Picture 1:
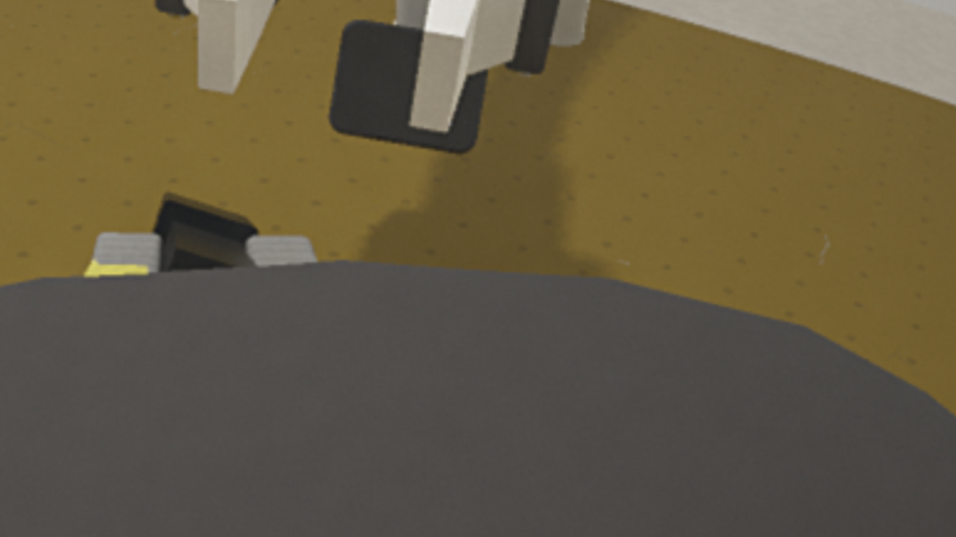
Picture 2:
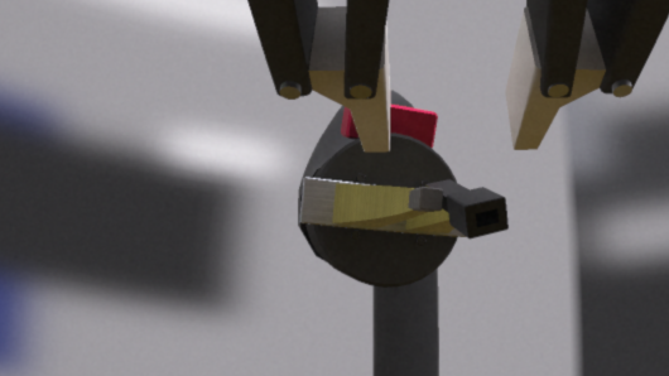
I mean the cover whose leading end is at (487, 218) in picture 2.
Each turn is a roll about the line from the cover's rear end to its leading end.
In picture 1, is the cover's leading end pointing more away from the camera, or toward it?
Away

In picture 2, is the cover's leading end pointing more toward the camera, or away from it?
Toward

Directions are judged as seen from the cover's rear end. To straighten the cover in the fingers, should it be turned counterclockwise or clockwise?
Counterclockwise
